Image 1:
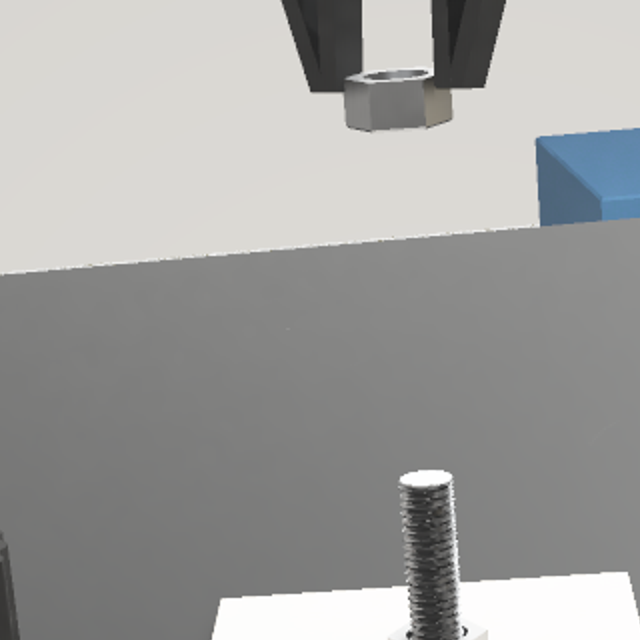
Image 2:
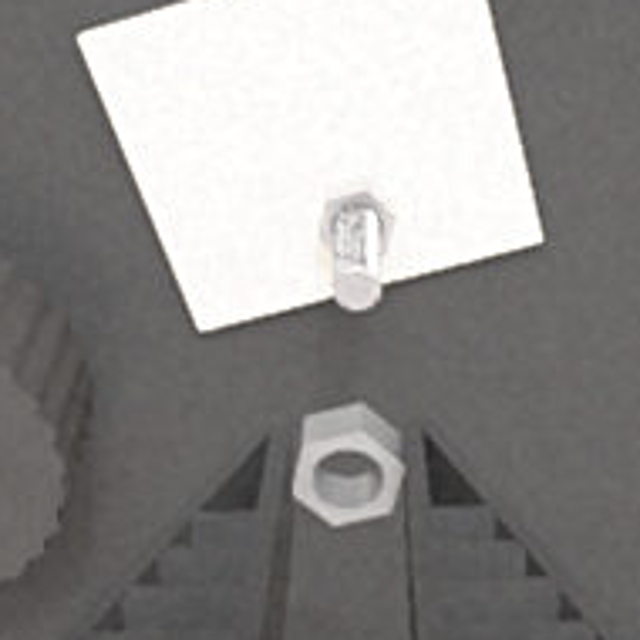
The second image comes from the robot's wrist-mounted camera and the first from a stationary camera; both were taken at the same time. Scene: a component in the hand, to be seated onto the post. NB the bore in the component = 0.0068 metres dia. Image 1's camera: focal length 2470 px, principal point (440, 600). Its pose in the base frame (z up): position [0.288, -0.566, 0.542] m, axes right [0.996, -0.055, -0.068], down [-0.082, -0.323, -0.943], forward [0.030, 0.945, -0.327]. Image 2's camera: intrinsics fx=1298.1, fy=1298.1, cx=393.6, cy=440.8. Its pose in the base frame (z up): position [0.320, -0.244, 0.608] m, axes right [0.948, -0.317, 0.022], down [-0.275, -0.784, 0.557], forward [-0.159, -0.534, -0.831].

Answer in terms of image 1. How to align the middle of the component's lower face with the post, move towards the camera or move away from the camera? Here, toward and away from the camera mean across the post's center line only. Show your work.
Image 1: leading end at (399, 124), post at (425, 477)
Image 2: leading end at (348, 448), post at (356, 289)
Let g be the gap along the axis, d the offset away from image 1's camera, and s the offset to the right in image 1
s ≈ 0.0 mm
In image 1 it looks 36.5 mm out along the axis: 0.96 g + 0.28 d = 36.5
In image 2 it looks 15.1 mm out along the axis: 0.46 g - 0.85 d - 0.27 s = 15.1
Solving: g = 37.3 mm, d = 2.4 mm
So: Towards
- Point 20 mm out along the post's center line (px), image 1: (412, 294)
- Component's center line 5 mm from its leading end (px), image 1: (396, 75)
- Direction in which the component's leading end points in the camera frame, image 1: [0.07, 0.94, 0.33]
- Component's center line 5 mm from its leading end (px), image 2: (347, 479)
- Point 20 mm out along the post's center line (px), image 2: (356, 375)
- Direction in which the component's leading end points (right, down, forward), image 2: [-0.02, -0.56, 0.83]
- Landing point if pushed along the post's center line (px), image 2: (350, 273)
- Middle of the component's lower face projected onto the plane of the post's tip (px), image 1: (424, 471)
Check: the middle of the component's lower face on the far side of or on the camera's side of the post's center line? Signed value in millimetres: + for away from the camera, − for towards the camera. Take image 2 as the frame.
-2.2
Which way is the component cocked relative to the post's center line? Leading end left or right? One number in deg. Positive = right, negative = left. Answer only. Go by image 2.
0
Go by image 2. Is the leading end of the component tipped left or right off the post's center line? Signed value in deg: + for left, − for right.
0
